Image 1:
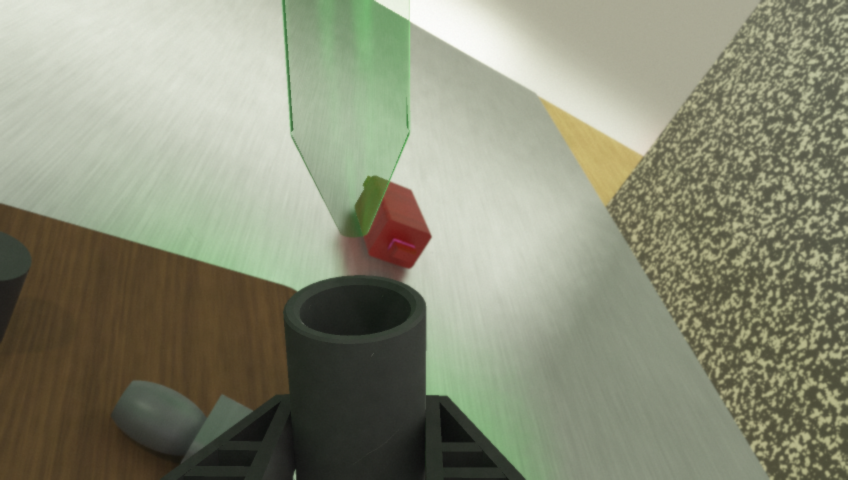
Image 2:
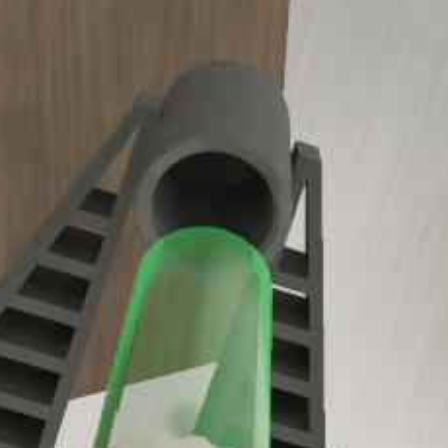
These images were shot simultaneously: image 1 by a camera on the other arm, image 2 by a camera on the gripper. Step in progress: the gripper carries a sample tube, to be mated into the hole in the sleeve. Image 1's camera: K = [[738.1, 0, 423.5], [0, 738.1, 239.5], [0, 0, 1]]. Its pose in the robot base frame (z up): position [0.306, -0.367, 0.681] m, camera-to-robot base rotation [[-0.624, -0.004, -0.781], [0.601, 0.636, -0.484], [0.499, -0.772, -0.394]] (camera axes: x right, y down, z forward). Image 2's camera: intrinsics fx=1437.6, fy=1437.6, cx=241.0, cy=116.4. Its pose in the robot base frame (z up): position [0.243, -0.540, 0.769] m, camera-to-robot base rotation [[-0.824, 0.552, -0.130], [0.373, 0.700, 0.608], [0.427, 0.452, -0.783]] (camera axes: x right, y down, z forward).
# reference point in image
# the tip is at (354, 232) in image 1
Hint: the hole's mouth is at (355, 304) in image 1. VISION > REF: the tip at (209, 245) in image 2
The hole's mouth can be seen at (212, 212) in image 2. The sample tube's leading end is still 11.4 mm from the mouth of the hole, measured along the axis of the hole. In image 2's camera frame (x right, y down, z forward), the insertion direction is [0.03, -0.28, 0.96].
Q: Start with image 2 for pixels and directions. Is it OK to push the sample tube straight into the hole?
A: Yes. It's lined up and straight, so slide it straight in.
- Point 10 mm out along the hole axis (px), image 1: (353, 241)
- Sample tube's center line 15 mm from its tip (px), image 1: (350, 126)
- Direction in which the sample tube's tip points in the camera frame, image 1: [-0.01, 0.92, 0.39]
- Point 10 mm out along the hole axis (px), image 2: (208, 240)
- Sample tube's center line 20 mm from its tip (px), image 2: (200, 312)
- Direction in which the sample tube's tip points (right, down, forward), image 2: [0.03, -0.28, 0.96]
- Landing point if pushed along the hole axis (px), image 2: (213, 213)
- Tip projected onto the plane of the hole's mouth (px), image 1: (356, 304)
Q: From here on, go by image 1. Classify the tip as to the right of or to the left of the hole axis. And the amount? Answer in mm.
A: 0.2 mm right
